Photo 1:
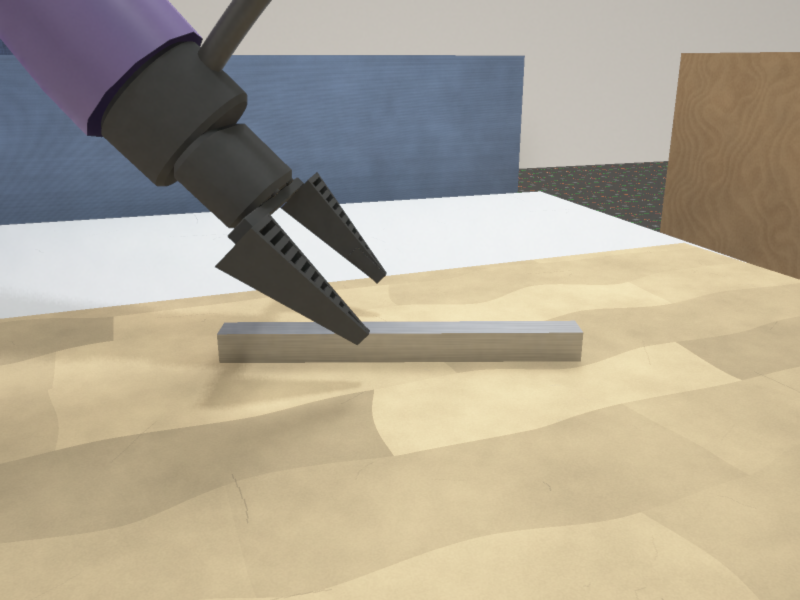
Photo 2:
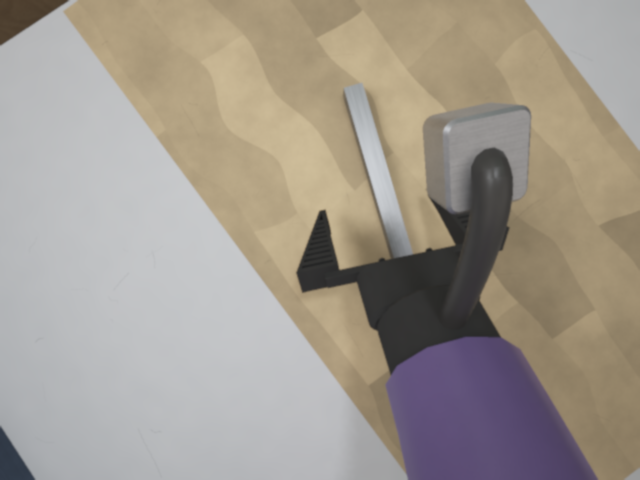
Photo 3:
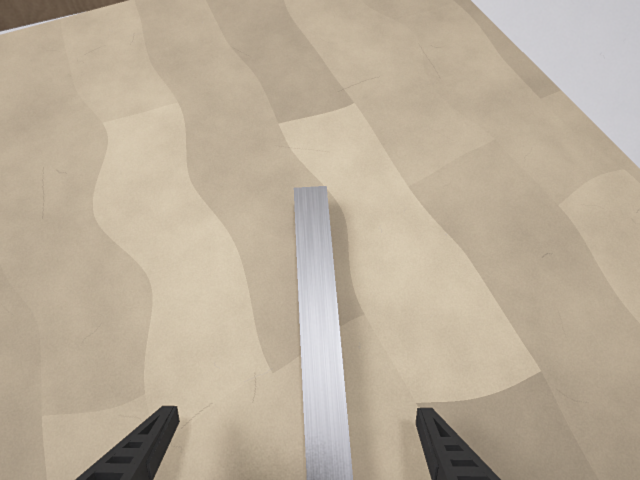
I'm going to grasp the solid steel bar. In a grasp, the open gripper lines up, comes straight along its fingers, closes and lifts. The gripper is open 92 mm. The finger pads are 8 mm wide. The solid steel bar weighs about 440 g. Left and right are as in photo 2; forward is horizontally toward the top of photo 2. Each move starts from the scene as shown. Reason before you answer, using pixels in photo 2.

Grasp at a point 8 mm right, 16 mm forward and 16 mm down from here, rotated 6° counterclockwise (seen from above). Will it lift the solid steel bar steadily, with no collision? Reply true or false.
Open fingertips: [335, 202] and [429, 171]
Their height above the table: 10 mm
Way in: clear.
The fingers overlap it by 13 mm from their tips.
Width at the pads: 17 mm
Once gripped, the pads press on it head-on.
Weight: about 440 g
Center of mass: [380, 186]
The pads can hold that.
Answer: true

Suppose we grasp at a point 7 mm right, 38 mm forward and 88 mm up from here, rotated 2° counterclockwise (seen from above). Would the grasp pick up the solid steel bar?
Open fingertips: [339, 143] and [479, 109]
Their height above the table: 113 mm
Way in: clear.
Between the pads: nothing. They close 133 mm to the side of it.
Answer: No

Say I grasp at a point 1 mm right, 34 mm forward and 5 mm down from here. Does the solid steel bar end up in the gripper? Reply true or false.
Open fingertips: [327, 176] and [426, 155]
Their height above the table: 20 mm
Way in: clear.
Between the pads: nothing. They close 1 mm short of it.
Answer: false

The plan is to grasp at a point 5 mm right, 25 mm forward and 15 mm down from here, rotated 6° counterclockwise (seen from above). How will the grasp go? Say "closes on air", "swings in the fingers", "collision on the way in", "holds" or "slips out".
Open fingertips: [332, 192] and [426, 162]
Their height above the table: 11 mm
Way in: clear.
The fingers overlap it by 12 mm from their tips.
Width at the pads: 17 mm
Once gripped, the pads press on it head-on.
Weight: about 440 g
Center of mass: [380, 186]
The pads can hold that.
Answer: holds

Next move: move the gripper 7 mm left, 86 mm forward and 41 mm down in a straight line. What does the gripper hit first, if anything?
Path of the gripper's tip: [376, 202] to [363, 121]
Height above the table: 26 mm to -16 mm
After 54 mm, a finger hits the table at [416, 147].
Answer: The table

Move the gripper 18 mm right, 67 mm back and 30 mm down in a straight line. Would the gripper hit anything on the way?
Path of the gripper's tip: [376, 202] to [390, 274]
Height above the table: 26 mm to -5 mm
After 58 mm, a finger hits the table at [435, 250].
Answer: Yes
